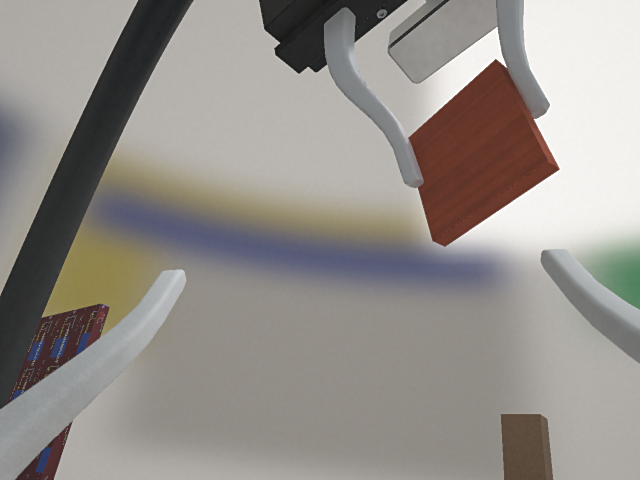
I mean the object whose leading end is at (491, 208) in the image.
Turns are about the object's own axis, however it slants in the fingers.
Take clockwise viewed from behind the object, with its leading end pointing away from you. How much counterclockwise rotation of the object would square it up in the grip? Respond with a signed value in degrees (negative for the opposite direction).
12.1

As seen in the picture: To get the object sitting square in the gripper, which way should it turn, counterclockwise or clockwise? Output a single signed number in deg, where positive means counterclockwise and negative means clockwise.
-12.1
